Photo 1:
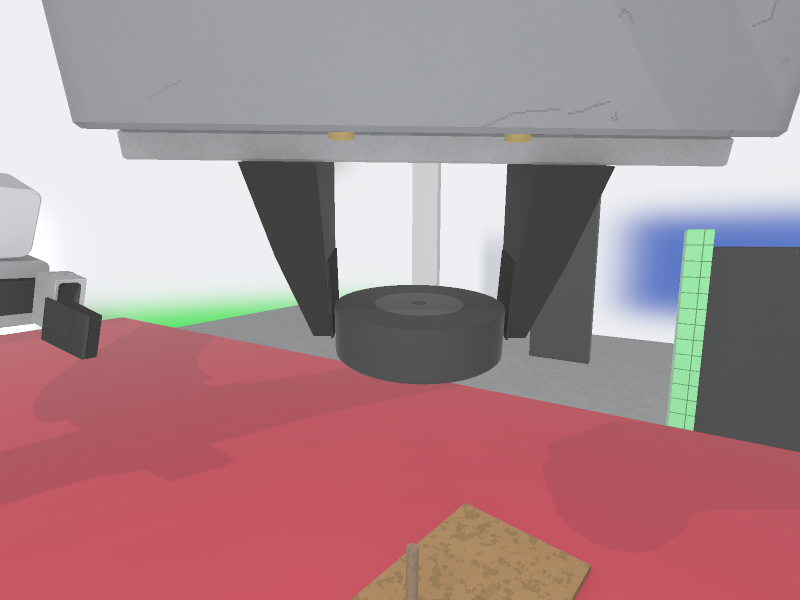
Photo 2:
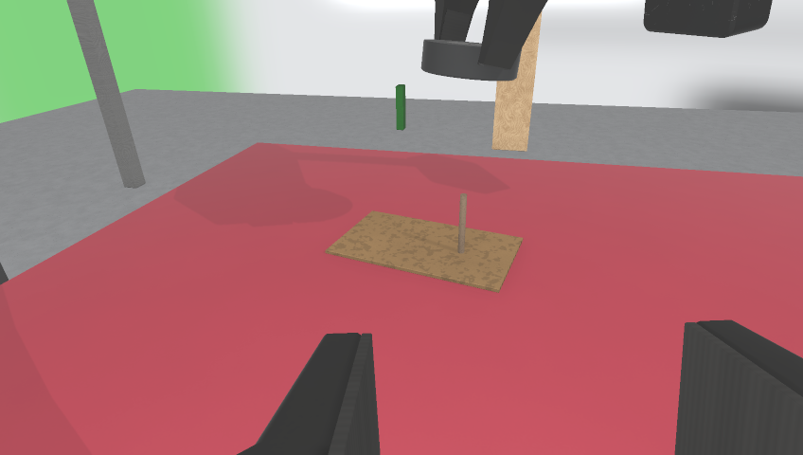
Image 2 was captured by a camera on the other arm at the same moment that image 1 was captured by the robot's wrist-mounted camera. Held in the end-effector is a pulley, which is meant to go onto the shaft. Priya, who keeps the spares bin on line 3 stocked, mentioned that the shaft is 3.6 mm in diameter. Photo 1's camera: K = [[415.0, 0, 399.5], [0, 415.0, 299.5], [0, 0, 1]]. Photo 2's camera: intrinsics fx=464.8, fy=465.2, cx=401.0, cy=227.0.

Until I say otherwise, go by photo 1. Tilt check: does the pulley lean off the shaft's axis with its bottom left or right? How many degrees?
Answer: Left, 1°
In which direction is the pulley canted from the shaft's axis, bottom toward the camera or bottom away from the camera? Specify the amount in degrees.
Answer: Away, 6°
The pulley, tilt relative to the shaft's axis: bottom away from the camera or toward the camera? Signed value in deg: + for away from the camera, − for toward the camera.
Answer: 6
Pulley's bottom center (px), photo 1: (418, 349)
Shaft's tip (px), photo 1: (412, 547)
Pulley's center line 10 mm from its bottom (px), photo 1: (418, 314)
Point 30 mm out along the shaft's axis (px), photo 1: (412, 454)
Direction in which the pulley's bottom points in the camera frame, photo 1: [-0.01, 0.97, 0.25]
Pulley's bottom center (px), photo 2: (468, 74)
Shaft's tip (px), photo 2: (463, 194)
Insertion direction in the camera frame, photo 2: [0.02, 0.89, 0.45]
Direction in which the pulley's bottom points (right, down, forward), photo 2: [-0.08, 0.91, 0.41]
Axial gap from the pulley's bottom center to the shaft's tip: 61.5 mm
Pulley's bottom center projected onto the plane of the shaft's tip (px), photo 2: (462, 193)
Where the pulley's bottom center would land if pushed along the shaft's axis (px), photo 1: (417, 547)
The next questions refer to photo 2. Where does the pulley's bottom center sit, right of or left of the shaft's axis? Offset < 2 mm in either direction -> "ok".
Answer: ok
